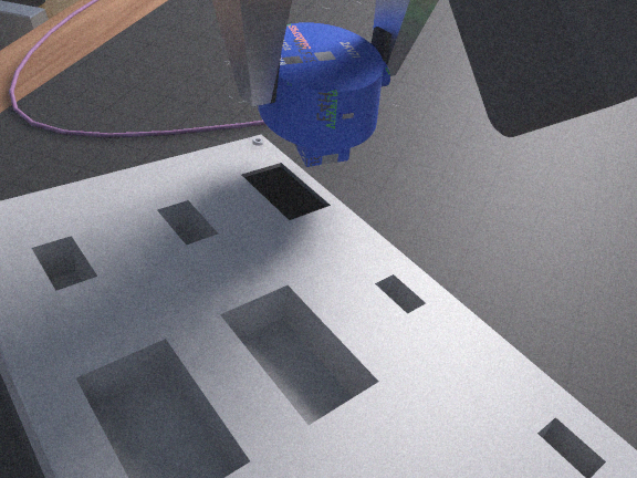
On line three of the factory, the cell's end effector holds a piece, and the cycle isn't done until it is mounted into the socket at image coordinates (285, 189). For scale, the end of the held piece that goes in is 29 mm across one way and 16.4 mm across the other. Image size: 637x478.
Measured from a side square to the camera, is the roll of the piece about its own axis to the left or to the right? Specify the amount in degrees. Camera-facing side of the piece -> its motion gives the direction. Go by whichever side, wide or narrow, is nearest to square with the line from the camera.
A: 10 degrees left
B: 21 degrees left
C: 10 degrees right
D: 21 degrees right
D
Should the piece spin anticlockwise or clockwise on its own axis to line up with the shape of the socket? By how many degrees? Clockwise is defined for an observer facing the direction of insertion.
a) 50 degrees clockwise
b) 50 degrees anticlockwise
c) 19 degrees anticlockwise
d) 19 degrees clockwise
c
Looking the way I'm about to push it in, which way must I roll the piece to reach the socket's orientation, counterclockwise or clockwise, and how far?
Counterclockwise, 19°.
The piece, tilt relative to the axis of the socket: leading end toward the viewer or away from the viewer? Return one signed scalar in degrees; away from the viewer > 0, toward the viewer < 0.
5
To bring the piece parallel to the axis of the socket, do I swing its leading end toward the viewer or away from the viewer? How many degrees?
toward, 5 degrees
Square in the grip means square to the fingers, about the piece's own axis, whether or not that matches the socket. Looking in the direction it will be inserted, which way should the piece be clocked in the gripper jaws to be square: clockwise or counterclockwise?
Counterclockwise
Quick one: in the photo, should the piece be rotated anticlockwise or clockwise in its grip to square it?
It should be rotated anticlockwise in its grip.
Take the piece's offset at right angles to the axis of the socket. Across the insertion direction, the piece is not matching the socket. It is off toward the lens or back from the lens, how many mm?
Back from the lens, 13.0 mm.
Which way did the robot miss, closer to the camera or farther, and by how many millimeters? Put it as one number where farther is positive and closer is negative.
+13.0 mm
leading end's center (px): [314, 142]
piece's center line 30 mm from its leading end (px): [319, 70]
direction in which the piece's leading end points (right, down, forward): [-0.07, 0.77, 0.63]
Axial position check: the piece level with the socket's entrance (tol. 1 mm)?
no
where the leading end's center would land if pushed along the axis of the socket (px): [309, 173]
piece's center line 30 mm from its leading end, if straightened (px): [326, 68]
